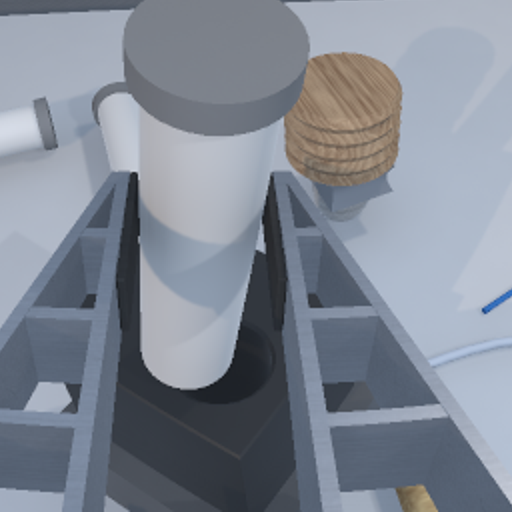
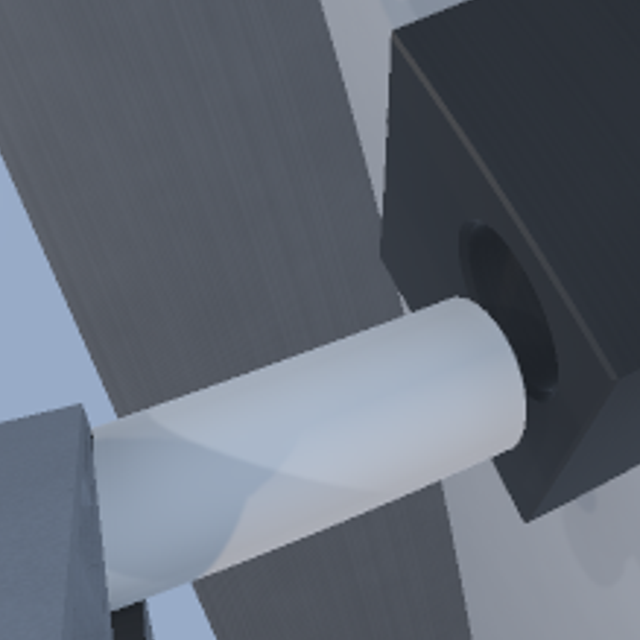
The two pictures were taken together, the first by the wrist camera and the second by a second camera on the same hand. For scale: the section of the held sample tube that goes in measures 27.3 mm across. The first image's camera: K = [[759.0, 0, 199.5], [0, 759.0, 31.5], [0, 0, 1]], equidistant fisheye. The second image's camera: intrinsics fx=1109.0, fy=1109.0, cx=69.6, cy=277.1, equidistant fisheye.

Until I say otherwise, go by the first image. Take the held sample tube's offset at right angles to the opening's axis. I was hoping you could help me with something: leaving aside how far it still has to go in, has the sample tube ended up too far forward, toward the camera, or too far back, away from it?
back
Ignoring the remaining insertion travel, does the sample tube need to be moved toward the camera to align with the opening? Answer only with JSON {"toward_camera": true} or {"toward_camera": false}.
{"toward_camera": true}
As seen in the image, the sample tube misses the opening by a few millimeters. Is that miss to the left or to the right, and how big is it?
To the left, 9.4 mm
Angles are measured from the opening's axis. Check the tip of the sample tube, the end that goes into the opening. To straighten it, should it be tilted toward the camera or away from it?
Toward the camera
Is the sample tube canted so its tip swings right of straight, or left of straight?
Left
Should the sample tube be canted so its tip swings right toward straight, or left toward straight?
Right
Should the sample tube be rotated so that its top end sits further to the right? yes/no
no
